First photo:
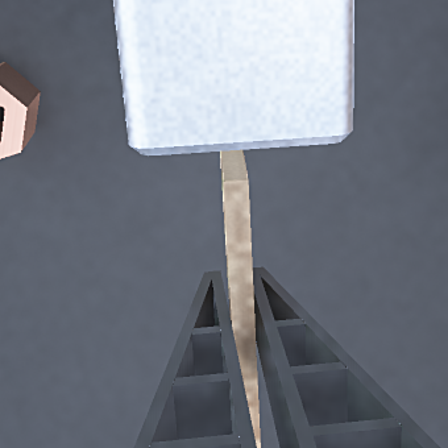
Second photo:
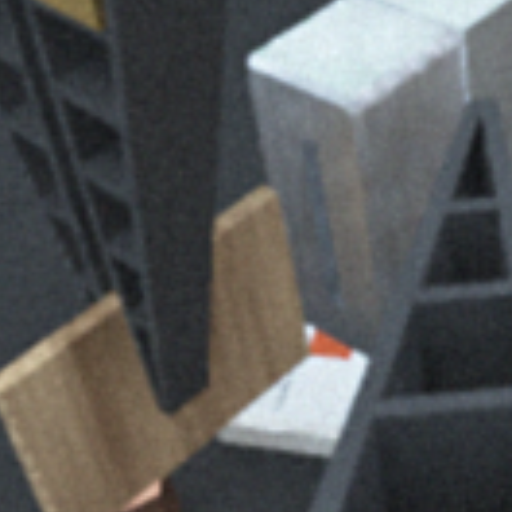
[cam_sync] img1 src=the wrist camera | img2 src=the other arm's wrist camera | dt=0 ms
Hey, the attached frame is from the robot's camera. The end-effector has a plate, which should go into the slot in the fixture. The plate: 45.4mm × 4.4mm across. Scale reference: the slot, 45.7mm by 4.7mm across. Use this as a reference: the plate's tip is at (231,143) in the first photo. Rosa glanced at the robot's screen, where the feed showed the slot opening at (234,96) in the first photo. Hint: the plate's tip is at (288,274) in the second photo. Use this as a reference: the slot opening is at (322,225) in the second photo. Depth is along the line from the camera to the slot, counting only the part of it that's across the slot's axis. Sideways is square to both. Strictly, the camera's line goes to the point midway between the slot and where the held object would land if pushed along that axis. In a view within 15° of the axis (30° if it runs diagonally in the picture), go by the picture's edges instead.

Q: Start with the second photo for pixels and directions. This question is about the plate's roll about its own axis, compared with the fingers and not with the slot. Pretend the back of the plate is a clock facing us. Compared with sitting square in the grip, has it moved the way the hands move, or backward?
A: It has moved backward, 3°.

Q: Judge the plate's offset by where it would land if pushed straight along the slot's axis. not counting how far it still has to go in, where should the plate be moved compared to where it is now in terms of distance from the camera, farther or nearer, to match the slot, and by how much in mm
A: nearer, 5.2 mm

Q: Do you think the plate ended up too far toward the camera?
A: No

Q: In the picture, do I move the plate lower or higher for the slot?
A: Move it higher in the picture.
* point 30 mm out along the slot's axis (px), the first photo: (241,243)
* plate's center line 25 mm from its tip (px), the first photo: (237,257)
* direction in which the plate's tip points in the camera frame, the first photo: [-0.05, -0.92, -0.39]
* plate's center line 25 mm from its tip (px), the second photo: (203,339)
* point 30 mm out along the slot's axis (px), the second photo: (221,302)
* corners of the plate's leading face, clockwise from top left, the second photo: (263,185), (277,192), (312,355), (298,347)
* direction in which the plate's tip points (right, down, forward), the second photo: [0.61, -0.45, 0.66]
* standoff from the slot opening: 10.9 mm
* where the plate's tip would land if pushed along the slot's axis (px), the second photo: (323,247)
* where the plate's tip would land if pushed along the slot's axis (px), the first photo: (228,89)

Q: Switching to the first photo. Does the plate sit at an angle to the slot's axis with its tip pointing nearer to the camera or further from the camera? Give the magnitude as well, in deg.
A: 0°

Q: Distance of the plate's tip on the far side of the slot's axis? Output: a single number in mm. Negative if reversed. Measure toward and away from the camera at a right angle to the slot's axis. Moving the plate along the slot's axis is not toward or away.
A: +6.4

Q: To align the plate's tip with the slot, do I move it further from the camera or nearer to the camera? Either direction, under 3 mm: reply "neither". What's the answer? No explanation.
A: nearer

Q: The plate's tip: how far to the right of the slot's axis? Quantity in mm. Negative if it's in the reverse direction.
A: -1.1

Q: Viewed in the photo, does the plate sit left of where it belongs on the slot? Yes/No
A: Yes
